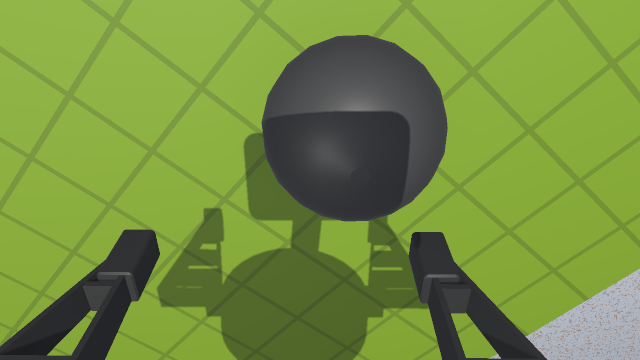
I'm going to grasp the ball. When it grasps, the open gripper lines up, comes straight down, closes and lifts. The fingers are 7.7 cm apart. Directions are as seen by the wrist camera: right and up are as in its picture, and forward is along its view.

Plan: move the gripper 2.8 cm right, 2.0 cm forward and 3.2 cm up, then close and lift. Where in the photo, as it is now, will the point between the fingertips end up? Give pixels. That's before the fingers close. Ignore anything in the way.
(367, 144)

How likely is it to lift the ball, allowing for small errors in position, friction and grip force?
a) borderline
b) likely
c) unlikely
c

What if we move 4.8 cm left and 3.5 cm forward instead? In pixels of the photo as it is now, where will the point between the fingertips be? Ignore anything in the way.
(165, 230)

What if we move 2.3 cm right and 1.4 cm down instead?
(360, 289)

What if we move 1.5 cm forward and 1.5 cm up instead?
(287, 193)

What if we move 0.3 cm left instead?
(272, 243)

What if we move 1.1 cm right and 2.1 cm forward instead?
(319, 235)

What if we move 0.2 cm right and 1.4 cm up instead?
(291, 197)

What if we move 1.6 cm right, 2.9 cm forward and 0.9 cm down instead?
(333, 258)

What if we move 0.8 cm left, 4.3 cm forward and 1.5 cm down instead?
(273, 265)
